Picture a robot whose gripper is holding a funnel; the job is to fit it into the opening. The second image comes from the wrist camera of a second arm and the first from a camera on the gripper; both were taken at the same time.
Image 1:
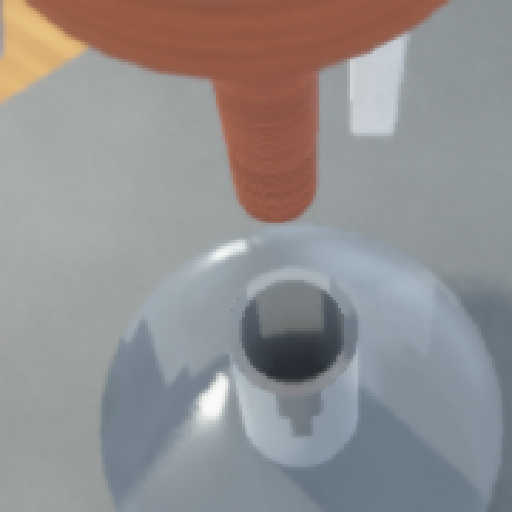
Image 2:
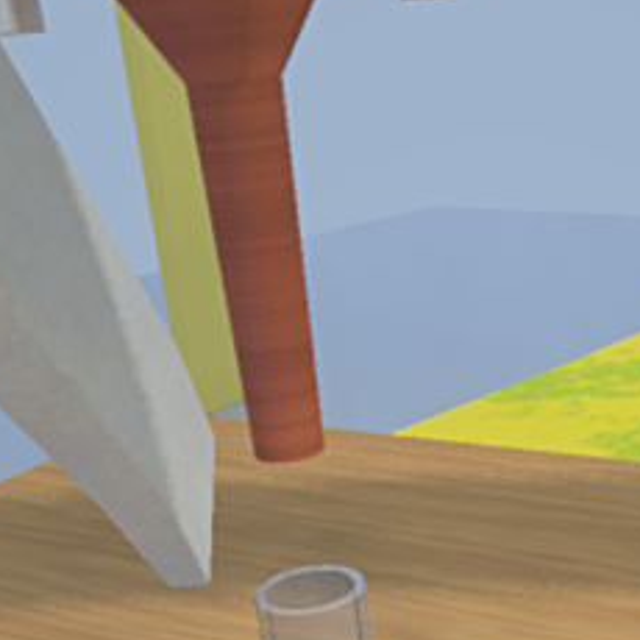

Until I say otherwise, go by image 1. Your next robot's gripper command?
Move the funnel 8 mm toward the camera. Then slide it straight in.
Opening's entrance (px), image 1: x=292, y=330
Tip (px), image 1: x=275, y=185
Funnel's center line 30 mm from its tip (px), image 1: x=262, y=42
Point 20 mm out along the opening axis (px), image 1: x=286, y=262
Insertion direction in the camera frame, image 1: [0.03, 0.53, 0.84]
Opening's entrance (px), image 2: x=310, y=589
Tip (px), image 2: x=289, y=451
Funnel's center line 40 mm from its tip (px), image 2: x=232, y=72
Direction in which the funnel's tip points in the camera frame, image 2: [0.09, 0.94, 0.32]
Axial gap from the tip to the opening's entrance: 20 mm
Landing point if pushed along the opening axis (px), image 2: x=314, y=616
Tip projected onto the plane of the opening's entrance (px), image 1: x=283, y=259

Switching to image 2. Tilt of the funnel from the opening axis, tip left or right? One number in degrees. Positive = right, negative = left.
0
